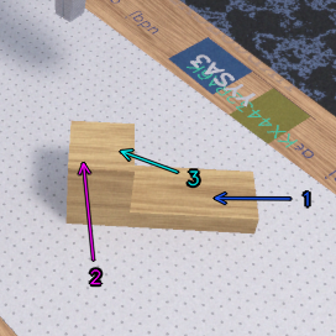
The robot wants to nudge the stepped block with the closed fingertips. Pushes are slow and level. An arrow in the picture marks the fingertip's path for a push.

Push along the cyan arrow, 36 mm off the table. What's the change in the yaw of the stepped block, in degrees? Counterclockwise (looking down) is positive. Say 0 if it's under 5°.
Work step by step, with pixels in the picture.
The push goes from [177, 172] to [121, 151].
In the picture, it goes mostly left.
The center of mass is at [133, 183]. Projected to the push's height, it's at [135, 170].
The push's line passes above the center of mass.
Pushing left, above the center of mass, turns it counterclockwise.
Answer: 8
